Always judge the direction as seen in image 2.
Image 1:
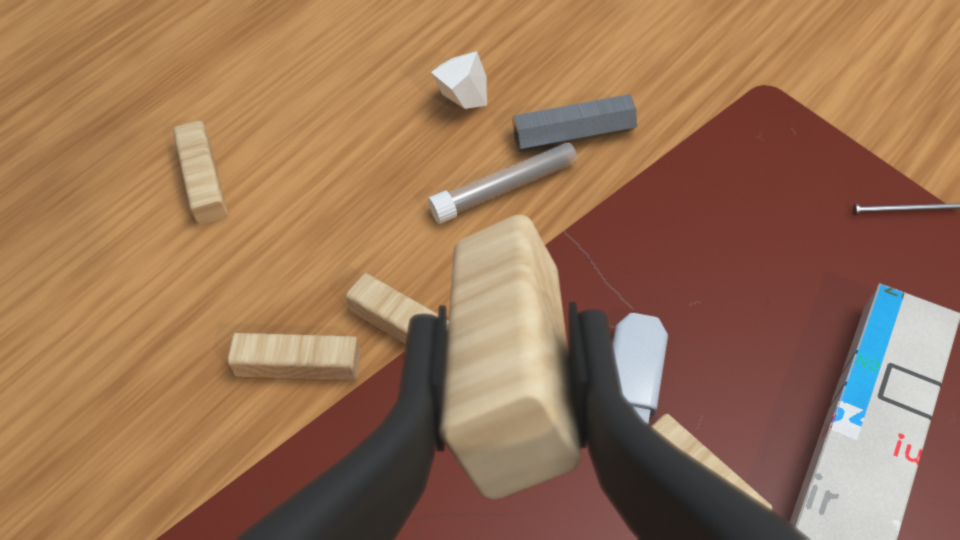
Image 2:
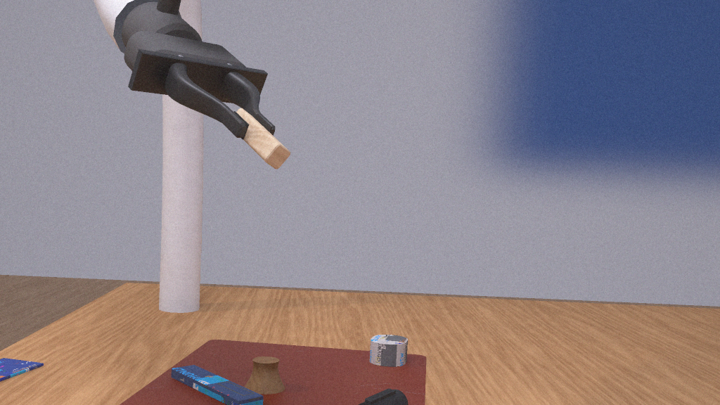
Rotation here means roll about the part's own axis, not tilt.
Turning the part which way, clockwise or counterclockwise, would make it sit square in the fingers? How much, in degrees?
25 degrees counterclockwise
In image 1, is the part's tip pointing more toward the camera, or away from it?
Away
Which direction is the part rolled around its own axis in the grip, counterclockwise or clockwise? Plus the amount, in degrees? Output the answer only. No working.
25 degrees clockwise
